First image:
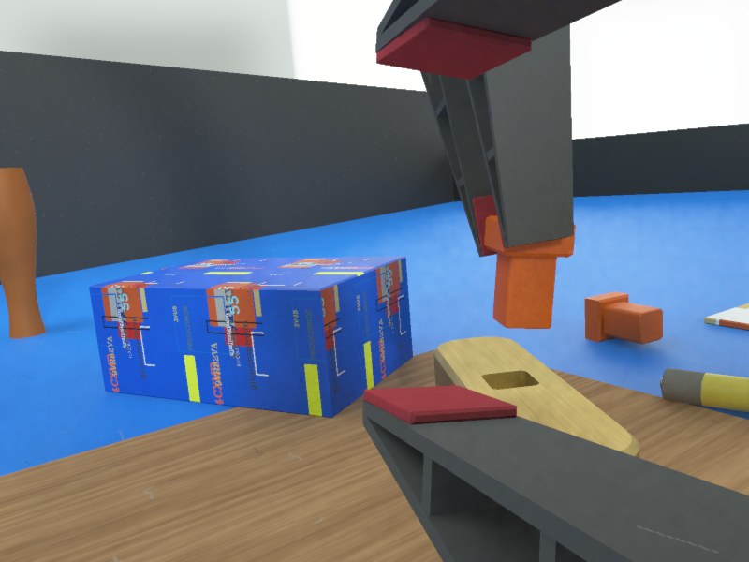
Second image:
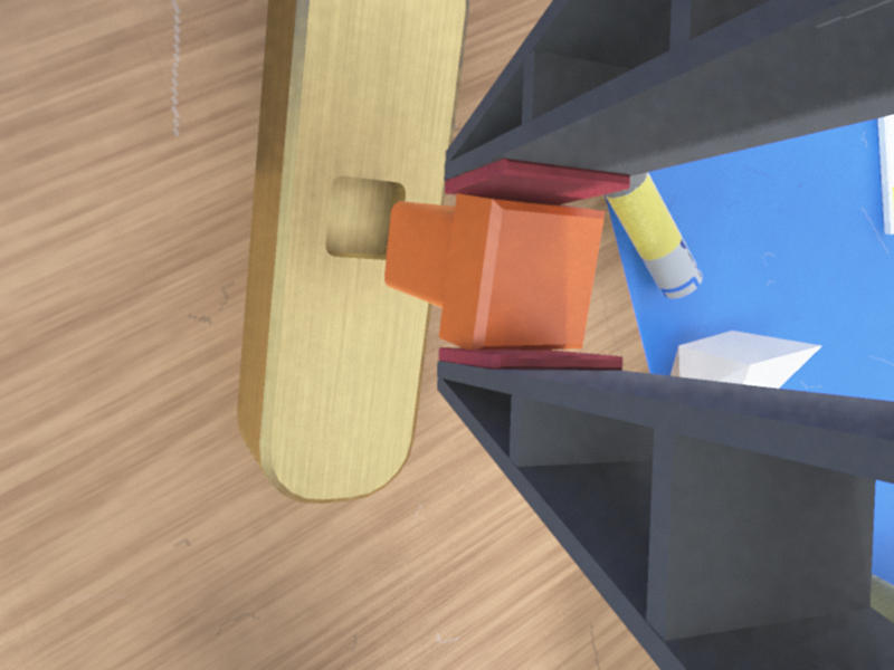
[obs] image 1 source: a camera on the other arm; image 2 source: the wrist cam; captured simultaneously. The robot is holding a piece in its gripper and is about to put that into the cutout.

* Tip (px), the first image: x=521, y=323
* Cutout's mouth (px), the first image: x=509, y=379
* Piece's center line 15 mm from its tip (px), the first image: x=525, y=270
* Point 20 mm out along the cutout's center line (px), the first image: x=506, y=312
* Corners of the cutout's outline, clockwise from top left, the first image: x=479, y=374, x=524, y=369, x=541, y=384, x=493, y=390
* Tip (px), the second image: x=423, y=246
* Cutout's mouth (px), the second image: x=366, y=219
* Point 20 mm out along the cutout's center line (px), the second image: x=413, y=234
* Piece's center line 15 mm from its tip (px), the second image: x=479, y=262
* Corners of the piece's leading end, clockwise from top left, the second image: x=391, y=199, x=463, y=207, x=453, y=289, x=381, y=287
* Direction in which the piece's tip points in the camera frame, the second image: [-0.55, -0.24, 0.80]
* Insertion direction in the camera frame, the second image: [-0.45, -0.24, 0.86]
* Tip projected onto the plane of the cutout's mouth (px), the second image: x=383, y=232
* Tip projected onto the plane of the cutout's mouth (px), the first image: x=523, y=380

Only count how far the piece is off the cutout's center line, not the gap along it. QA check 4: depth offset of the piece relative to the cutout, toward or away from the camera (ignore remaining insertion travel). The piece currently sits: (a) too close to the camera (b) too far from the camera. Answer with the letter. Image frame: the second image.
b

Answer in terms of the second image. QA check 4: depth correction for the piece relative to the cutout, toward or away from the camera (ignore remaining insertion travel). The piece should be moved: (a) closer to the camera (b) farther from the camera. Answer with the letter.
a

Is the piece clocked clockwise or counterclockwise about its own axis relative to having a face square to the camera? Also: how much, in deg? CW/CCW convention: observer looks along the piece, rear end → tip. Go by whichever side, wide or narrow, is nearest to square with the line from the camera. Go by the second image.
Counterclockwise, 10°

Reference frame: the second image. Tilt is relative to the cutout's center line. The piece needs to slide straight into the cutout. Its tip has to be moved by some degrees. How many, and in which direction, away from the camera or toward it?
7 degrees, away from the camera.

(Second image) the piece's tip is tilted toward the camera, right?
yes

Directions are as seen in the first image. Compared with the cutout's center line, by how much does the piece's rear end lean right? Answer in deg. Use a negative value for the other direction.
6

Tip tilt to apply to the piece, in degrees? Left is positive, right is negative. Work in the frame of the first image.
-6°
